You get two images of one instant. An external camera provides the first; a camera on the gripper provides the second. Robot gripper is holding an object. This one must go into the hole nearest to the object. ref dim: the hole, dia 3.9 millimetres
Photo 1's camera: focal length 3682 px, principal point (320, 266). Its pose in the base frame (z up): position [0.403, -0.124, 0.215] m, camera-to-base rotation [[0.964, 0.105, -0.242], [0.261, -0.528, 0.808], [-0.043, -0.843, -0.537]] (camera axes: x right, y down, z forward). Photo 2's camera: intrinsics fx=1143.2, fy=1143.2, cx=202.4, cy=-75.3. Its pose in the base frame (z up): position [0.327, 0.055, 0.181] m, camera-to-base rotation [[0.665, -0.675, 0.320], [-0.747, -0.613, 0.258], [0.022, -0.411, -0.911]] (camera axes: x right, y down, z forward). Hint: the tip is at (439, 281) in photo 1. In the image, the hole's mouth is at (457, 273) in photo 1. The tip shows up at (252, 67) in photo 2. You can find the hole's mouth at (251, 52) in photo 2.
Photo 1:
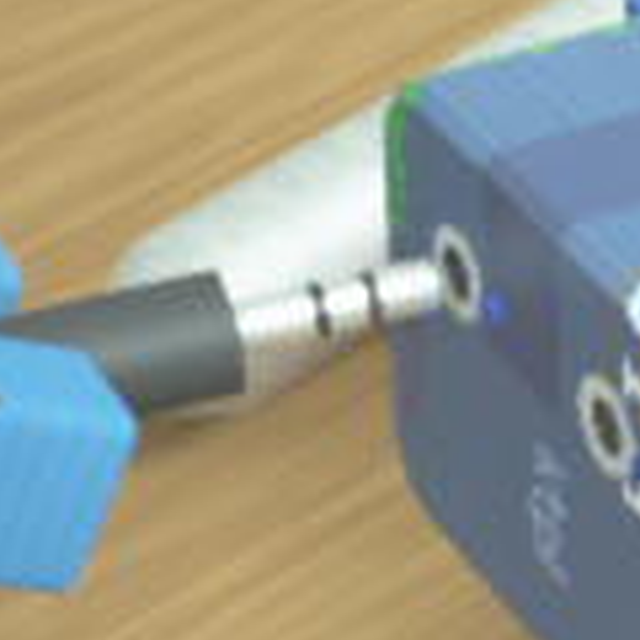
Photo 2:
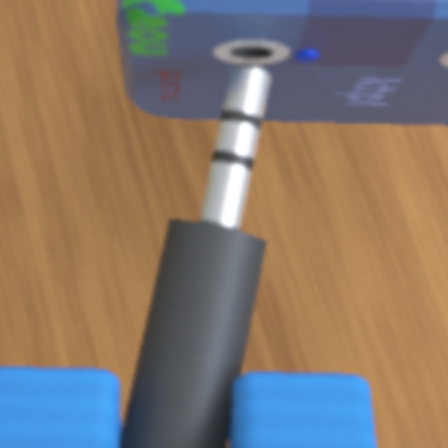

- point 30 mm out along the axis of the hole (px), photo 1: (26, 401)
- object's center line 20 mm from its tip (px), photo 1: (138, 351)
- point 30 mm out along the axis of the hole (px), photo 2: (251, 431)
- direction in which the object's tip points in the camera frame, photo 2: [0.22, -0.91, 0.34]
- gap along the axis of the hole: 1.3 mm
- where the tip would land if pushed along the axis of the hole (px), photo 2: (252, 53)
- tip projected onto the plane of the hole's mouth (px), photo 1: (457, 276)

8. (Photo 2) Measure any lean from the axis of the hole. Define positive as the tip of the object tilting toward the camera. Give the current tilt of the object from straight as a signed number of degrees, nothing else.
3

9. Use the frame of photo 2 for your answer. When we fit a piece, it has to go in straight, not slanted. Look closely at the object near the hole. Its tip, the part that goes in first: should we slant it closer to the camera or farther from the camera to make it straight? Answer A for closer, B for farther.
B

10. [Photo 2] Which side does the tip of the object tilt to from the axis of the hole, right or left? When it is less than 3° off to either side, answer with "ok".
right

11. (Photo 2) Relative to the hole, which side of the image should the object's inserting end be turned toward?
Left

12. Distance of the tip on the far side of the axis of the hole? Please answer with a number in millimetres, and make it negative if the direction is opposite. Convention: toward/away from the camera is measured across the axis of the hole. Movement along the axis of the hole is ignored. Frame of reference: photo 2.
0.2

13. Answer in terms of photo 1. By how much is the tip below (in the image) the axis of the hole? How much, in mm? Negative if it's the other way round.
0.2
